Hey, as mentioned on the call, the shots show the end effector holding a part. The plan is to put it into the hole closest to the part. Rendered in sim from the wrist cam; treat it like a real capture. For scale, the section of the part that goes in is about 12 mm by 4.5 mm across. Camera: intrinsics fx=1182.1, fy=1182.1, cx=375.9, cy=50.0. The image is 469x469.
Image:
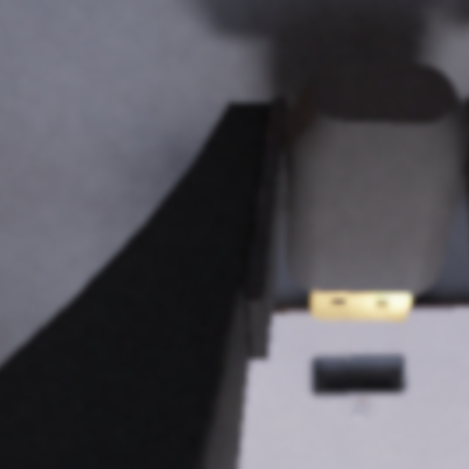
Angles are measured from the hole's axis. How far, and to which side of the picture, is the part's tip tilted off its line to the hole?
3° to the left

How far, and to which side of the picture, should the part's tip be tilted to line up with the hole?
3° to the right
